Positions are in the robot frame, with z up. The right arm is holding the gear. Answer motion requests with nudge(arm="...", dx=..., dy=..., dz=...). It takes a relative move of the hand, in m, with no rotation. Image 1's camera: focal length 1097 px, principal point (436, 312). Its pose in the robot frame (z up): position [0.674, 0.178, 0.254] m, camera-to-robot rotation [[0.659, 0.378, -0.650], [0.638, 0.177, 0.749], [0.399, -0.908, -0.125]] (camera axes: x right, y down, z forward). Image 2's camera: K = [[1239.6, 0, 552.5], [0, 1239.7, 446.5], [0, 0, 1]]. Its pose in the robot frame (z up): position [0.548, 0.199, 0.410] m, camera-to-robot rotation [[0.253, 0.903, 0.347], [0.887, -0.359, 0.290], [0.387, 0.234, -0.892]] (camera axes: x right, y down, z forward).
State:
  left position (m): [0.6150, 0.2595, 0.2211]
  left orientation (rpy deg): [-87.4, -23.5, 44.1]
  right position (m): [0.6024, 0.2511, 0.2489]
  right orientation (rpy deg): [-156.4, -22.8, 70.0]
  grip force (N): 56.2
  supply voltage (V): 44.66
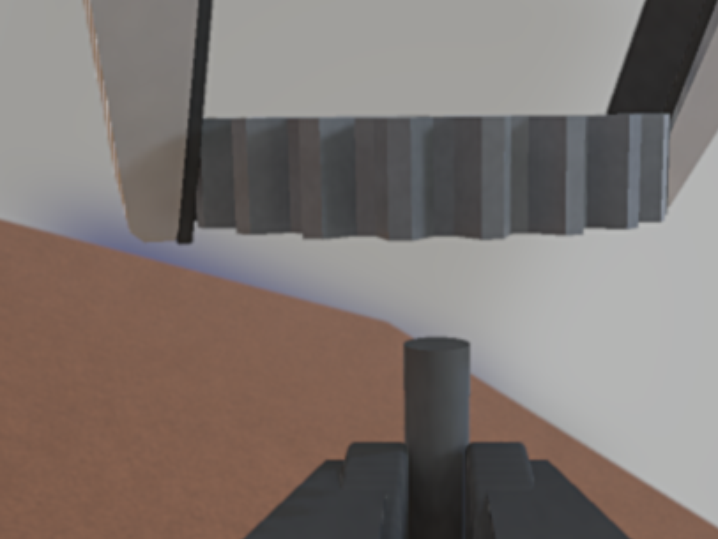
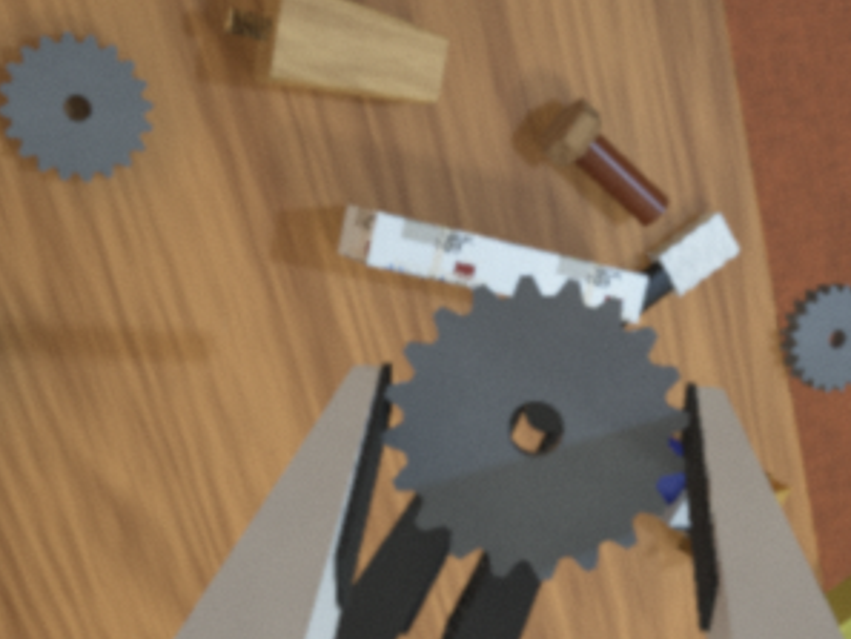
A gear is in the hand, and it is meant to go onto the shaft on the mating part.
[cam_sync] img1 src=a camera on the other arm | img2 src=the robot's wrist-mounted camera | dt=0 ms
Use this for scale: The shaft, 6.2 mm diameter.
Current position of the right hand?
[0.6024, 0.2511, 0.2489]
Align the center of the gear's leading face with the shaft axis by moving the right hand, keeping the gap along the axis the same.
nudge(arm="right", dx=-0.0004, dy=0.0015, dz=0.0004)
